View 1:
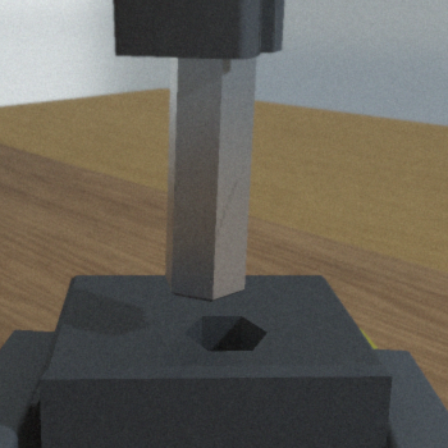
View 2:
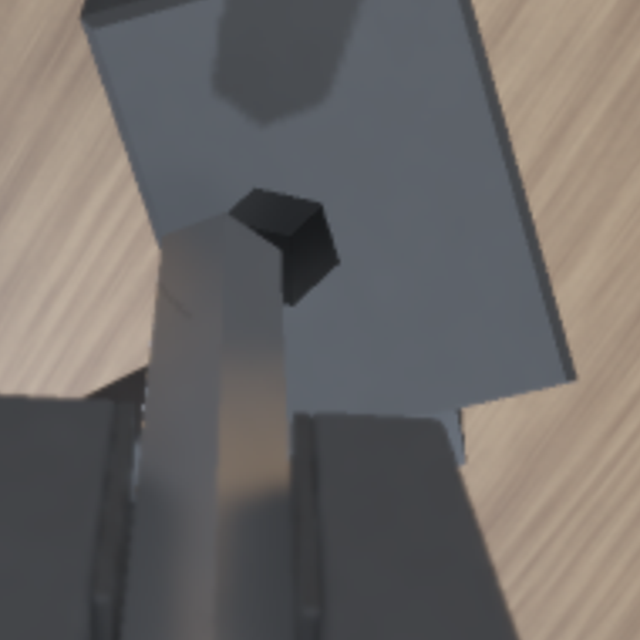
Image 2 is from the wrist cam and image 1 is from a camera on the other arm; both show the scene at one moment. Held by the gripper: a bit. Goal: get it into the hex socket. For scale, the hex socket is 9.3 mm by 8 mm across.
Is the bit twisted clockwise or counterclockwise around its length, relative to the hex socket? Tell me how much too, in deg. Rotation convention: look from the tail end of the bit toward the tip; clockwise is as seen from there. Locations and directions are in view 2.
Clockwise, 23 degrees

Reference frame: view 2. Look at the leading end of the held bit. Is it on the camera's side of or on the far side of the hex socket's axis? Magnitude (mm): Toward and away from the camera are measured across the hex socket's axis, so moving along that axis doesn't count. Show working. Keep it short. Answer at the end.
View 2: tip at (217, 269), hex socket at (273, 247)
View 1: tip at (203, 286), hex socket at (226, 332)
Let g be the gap along the axis, d the offset away from view 2's camera, and s the offset to the right in view 2
s ≈ -3.7 mm
In view 2 it looks 1.3 mm out along the axis: 0.46 g + 0.89 d + 0.03 s = 1.3
In view 1 it looks 4.5 mm out along the axis: 0.89 g - 0.07 d + 0.45 s = 4.5
Solving: g = 6.8 mm, d = -1.9 mm
Answer: Camera's side, 1.9 mm

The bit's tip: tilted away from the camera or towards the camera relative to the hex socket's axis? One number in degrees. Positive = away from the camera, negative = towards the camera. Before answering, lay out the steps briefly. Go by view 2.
If it were straight, the bit would be seen about 28° from end-on
It's seen about 29° from end-on
Its tail end leans 29 - 28 = 1° away from the camera, so its tip points towards the camera
Answer: -1

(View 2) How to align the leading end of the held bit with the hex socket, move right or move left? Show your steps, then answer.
Tip at (217, 269), hex socket at (273, 247)
Gap along the axis ≈ 6.7 mm
Pushed straight in, it lands at (219, 221)
Its miss has a component of 54.6 px left
Scale that way ≈ 14.79 px/mm
Offset = 54.6 / 14.79 = 3.7 mm
Answer: Right
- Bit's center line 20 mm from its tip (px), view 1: (211, 94)
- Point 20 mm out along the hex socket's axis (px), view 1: (232, 156)
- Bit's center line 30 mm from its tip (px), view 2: (206, 588)
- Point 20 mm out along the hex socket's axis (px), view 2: (278, 414)
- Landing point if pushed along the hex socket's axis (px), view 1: (202, 346)

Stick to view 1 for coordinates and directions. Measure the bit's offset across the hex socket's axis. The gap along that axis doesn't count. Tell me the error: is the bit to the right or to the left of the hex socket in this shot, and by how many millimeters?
To the left, 2.5 millimeters

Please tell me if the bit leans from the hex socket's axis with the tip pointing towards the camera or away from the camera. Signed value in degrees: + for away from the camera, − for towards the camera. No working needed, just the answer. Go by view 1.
0

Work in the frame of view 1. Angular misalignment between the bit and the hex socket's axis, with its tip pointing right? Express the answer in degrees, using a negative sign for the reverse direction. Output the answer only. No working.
-1
